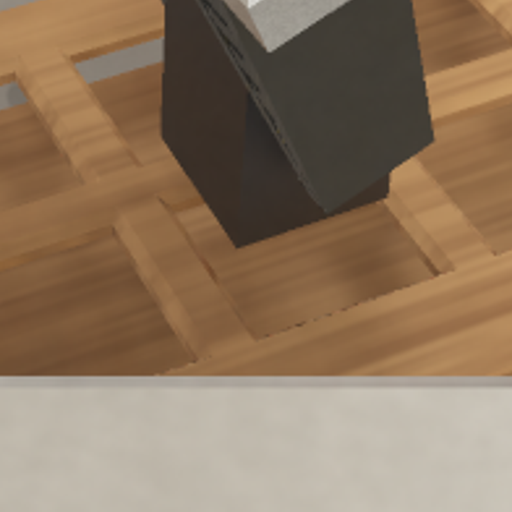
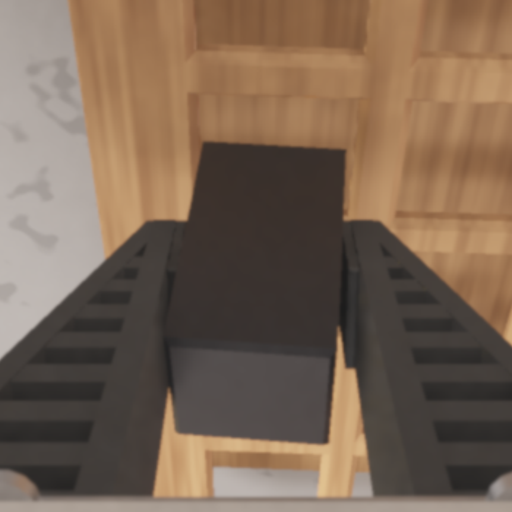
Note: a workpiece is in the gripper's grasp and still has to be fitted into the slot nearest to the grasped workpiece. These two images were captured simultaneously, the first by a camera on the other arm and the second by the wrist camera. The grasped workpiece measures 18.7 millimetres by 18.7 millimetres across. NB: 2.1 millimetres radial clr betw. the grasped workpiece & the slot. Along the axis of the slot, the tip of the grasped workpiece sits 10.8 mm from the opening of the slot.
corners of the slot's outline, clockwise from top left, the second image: (196, 99), (360, 105), (348, 221), (201, 217)
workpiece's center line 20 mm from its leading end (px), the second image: (261, 305)
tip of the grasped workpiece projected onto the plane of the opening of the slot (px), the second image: (276, 142)
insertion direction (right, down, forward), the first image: [0.03, 0.85, 0.52]
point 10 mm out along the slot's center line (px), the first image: (304, 164)

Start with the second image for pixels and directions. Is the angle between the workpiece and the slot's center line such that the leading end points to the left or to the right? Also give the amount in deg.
right, 3°

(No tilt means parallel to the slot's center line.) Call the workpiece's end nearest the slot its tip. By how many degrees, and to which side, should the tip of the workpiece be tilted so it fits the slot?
3° to the left
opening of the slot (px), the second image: (276, 164)
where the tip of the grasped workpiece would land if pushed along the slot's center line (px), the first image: (270, 242)
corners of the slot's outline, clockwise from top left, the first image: (169, 197), (341, 141), (441, 265), (259, 329)
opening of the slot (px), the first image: (302, 230)
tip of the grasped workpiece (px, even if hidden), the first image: (271, 171)
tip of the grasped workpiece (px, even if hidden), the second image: (274, 193)

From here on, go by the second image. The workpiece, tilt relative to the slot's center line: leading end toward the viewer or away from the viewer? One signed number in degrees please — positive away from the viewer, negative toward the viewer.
-1

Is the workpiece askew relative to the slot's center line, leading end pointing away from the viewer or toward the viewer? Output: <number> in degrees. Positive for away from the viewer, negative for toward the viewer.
-1
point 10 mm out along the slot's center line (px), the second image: (275, 211)
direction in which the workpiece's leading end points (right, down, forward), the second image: [0.09, -0.71, 0.70]

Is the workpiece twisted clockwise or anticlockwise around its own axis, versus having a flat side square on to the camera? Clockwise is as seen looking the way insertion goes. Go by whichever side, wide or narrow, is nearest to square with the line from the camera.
anticlockwise

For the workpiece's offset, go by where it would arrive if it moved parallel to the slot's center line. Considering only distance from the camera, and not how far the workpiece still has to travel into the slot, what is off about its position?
It is too close to the camera

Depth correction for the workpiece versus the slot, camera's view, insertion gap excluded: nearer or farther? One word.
farther
